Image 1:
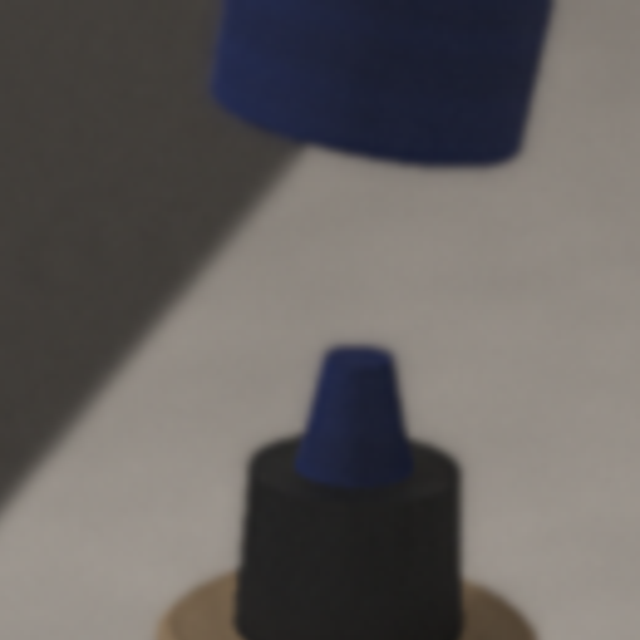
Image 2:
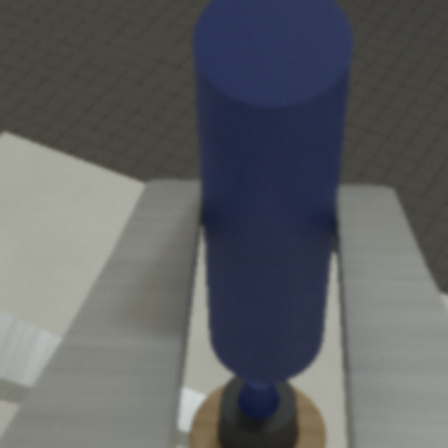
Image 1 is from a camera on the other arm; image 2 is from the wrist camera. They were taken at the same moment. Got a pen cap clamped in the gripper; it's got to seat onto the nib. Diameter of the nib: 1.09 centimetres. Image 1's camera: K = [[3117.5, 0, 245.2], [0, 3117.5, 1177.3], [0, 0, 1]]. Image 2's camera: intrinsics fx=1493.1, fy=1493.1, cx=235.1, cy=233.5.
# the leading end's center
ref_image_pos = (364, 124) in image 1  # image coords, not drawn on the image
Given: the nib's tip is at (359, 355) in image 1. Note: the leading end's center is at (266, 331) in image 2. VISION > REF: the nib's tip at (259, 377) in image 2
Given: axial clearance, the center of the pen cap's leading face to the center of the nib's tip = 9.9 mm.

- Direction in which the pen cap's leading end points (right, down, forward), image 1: [-0.18, 0.84, 0.51]
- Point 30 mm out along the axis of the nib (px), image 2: (263, 224)
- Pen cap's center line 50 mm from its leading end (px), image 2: (271, 85)
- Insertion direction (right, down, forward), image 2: [0.00, 0.63, 0.78]
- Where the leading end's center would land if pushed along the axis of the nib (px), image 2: (264, 378)
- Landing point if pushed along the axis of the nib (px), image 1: (355, 350)
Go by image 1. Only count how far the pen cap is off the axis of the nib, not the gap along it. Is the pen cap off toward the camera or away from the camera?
away from the camera
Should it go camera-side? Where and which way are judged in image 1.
Yes.
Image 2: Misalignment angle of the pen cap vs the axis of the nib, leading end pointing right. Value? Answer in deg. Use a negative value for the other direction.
0
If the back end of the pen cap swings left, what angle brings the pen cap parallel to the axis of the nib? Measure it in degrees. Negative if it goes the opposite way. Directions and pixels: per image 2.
0
